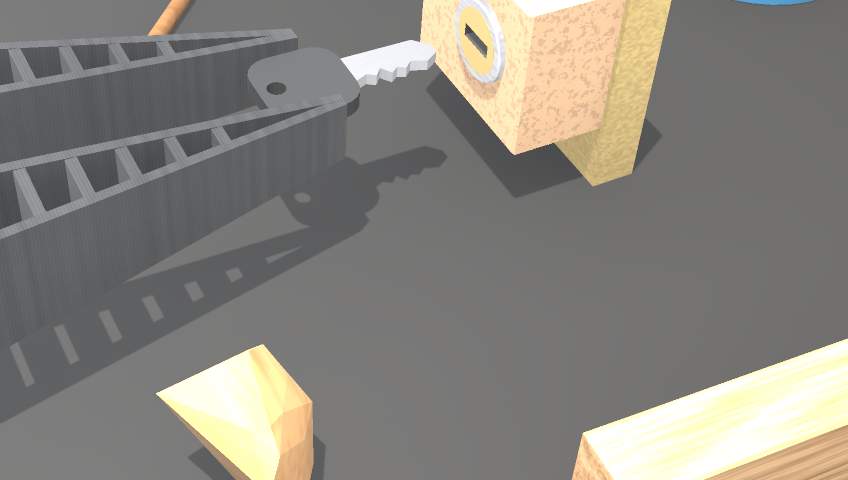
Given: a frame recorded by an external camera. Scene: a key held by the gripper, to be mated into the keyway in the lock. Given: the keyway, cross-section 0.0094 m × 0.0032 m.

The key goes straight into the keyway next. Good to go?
Yes. It's lined up and straight, so push it straight in.

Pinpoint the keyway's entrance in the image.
[476, 40]

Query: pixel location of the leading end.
[432, 53]

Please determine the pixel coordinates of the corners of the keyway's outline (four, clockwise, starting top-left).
[465, 22], [487, 47], [486, 59], [464, 34]

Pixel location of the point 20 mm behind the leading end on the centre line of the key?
[346, 76]

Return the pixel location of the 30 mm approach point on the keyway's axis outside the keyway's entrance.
[348, 75]

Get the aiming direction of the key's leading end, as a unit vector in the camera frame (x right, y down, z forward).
[0.88, -0.29, 0.37]

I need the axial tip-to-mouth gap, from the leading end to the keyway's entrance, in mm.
10.4

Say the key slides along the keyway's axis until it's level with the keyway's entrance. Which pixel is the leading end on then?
[476, 41]

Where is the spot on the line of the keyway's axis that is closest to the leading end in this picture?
[432, 52]
